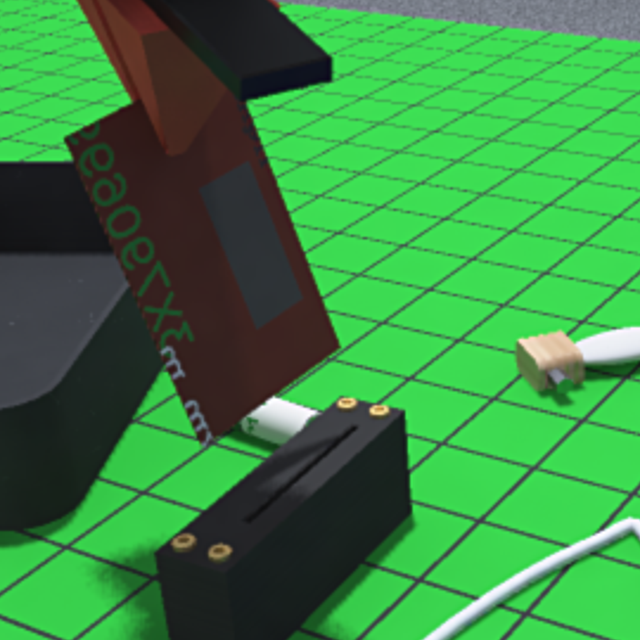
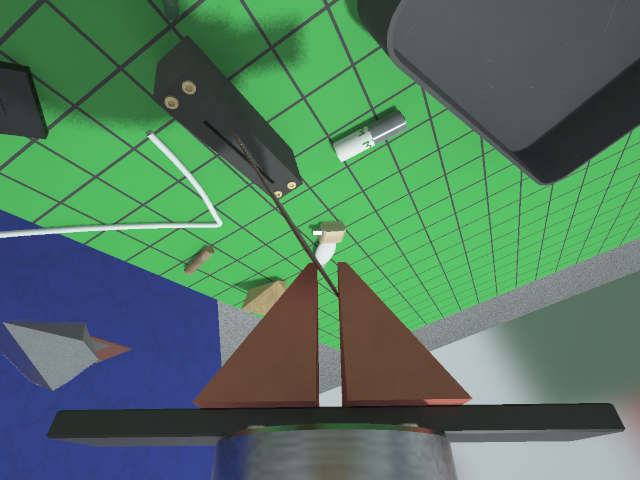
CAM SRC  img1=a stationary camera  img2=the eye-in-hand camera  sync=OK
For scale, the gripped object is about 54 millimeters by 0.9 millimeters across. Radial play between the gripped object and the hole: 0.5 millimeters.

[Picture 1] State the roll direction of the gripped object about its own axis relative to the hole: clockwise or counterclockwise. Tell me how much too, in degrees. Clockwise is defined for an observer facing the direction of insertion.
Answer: Clockwise, 12.1°

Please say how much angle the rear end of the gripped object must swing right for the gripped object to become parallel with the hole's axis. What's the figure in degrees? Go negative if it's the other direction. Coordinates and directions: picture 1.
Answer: 14.8

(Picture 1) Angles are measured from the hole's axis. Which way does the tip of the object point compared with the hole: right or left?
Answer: Right

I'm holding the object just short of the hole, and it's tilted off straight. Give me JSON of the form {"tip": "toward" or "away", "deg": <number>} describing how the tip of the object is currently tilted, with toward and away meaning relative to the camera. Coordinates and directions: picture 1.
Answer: {"tip": "toward", "deg": 6.0}

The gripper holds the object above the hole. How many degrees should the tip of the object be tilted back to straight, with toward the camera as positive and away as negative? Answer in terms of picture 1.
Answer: -6.0°

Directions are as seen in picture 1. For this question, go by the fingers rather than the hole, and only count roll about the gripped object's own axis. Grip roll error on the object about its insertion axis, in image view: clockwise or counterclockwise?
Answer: counterclockwise

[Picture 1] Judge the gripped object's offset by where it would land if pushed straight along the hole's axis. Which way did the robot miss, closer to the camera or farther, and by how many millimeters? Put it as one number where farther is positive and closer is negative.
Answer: +6.0 mm

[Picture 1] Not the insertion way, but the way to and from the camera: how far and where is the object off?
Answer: 6.0 mm too far from the camera
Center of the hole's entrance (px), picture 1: [303, 470]
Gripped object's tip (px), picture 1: [274, 395]
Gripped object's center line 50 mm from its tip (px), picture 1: [204, 227]
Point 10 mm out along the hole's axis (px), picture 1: [300, 439]
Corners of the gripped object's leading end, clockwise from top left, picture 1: [205, 444], [336, 350], [338, 350], [207, 445]
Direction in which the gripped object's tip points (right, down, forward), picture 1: [0.31, 0.86, 0.42]
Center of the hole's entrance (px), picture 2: [242, 156]
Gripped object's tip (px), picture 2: [260, 174]
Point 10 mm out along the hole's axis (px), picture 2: [244, 167]
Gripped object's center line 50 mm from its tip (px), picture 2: [296, 230]
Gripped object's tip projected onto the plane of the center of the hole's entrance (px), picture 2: [255, 149]
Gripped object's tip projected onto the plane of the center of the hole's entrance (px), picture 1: [282, 462]
